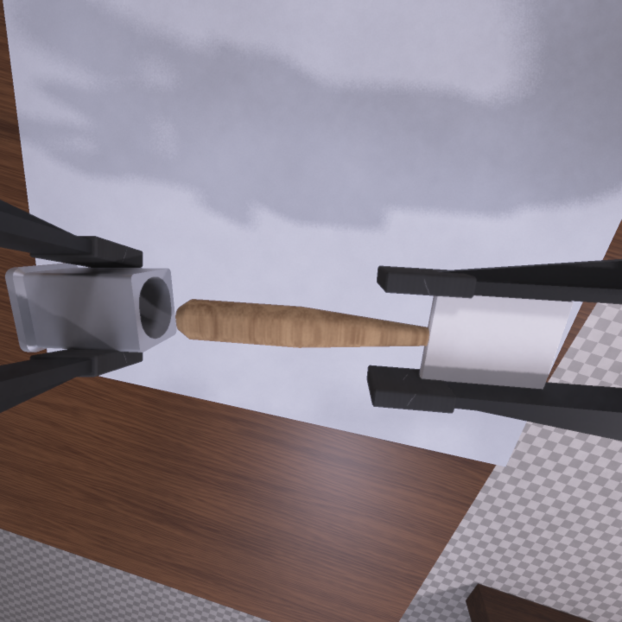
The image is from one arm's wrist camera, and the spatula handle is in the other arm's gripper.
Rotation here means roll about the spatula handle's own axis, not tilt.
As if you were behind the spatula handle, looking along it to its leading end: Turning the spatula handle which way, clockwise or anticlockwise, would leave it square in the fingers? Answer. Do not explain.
Clockwise

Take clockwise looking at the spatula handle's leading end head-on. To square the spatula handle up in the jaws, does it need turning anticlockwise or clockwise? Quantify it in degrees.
7° anticlockwise

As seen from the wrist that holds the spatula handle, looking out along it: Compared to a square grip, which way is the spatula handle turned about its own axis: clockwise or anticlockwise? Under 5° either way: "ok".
Anticlockwise

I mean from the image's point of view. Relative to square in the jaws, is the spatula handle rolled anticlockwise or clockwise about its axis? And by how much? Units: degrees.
7° anticlockwise
